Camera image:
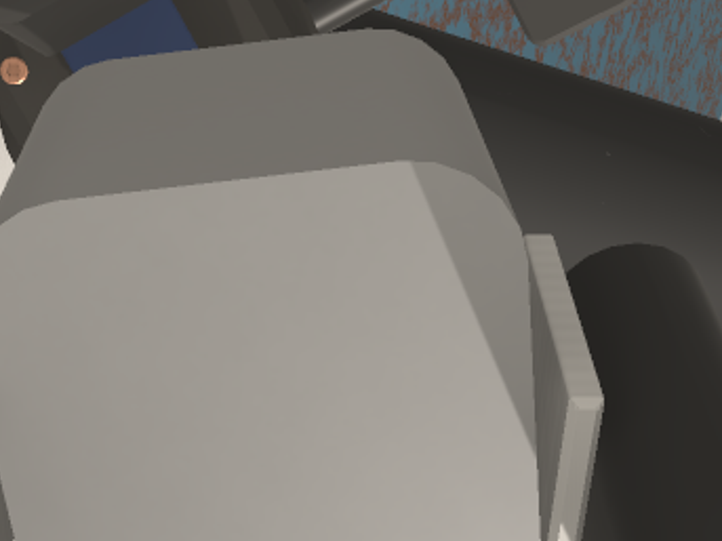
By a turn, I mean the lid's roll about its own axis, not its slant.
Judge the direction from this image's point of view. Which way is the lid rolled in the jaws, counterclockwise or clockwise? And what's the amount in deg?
7° counterclockwise
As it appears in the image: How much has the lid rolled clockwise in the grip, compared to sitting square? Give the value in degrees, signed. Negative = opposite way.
-7
